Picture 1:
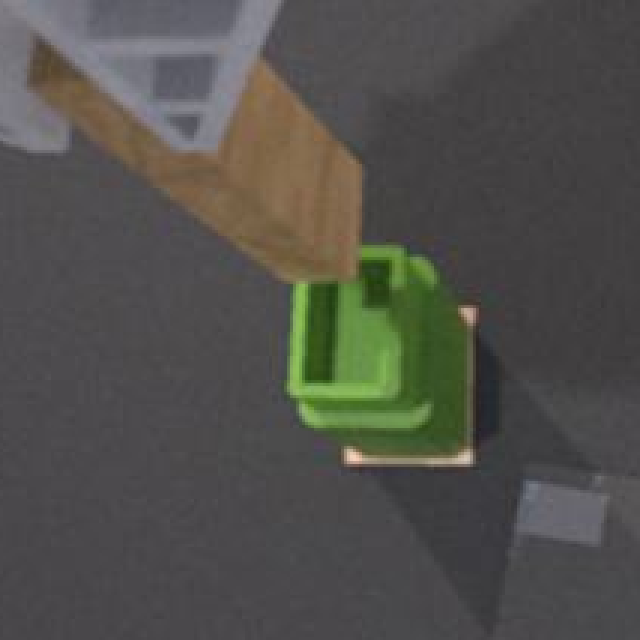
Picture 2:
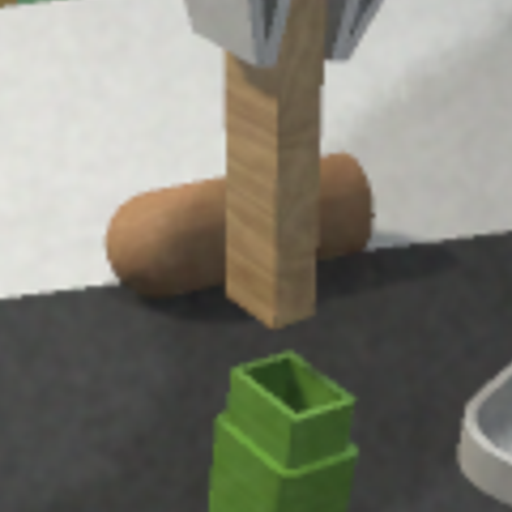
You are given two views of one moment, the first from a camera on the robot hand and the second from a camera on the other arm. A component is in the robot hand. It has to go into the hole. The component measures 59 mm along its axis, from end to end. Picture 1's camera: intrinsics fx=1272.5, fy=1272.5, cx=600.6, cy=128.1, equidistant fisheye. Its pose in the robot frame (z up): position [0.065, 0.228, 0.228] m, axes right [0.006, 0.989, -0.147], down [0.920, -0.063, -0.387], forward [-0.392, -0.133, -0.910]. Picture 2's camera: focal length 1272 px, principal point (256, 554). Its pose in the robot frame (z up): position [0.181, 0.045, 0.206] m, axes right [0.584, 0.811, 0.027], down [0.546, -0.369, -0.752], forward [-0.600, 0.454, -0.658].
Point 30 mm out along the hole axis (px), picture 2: (312, 235)
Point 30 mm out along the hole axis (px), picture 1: (279, 252)
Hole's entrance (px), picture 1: (346, 321)
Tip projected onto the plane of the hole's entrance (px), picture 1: (349, 254)
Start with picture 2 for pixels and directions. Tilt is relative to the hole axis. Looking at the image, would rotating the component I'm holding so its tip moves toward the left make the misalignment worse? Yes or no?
No
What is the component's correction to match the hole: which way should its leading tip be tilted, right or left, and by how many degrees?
Left, 4.9 degrees
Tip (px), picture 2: (270, 305)
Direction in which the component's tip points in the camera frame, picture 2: [0.00, 0.74, 0.67]
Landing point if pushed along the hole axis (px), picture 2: (263, 362)
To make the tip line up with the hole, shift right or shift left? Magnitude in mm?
Right, 6 mm
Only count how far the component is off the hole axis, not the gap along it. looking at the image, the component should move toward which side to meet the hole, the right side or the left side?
the right side
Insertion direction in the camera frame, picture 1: [0.06, 0.39, 0.92]
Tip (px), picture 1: (325, 225)
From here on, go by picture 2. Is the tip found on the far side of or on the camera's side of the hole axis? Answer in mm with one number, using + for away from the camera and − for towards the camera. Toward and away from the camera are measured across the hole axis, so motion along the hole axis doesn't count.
7
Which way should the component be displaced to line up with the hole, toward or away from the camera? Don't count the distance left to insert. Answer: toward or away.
toward
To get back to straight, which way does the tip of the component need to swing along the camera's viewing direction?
Toward the camera
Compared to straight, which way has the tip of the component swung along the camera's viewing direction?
Away from the camera
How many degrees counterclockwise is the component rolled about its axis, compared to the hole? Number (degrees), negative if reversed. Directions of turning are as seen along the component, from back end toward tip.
-0.1
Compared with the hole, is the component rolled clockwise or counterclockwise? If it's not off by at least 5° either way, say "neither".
neither
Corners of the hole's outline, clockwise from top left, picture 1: (309, 259), (391, 258), (386, 384), (301, 384)
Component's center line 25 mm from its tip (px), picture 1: (242, 151)
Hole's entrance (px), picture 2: (292, 384)
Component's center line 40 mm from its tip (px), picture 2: (272, 93)
